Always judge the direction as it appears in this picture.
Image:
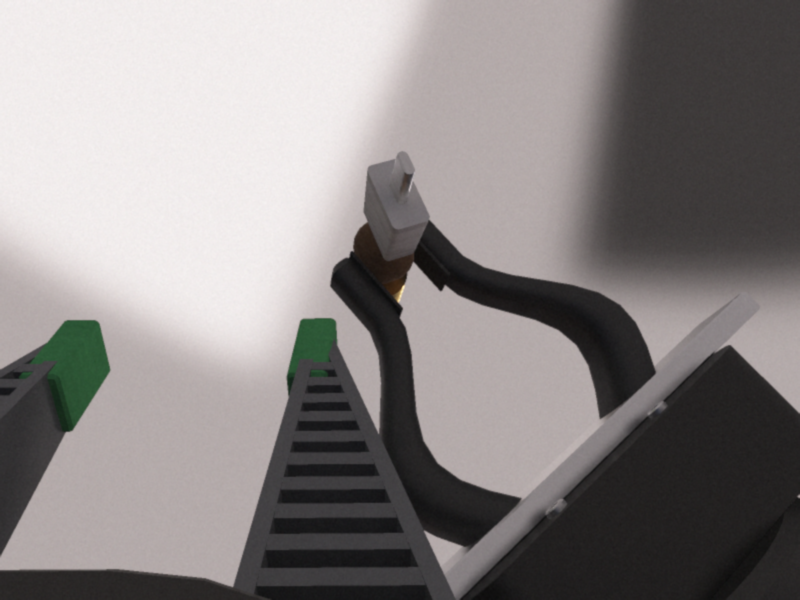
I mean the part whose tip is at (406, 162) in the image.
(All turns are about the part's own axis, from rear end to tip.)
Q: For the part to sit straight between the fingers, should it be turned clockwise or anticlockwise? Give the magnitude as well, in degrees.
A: 18° anticlockwise
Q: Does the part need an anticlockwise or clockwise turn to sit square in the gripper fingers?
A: anticlockwise
